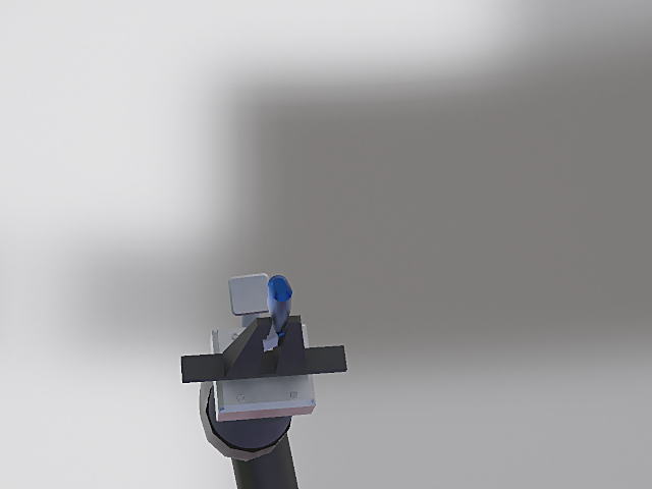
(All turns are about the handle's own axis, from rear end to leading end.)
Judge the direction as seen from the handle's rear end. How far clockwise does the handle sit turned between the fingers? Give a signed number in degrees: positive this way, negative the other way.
20
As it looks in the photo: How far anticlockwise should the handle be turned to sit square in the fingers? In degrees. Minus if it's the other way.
-20
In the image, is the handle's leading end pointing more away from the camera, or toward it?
Toward
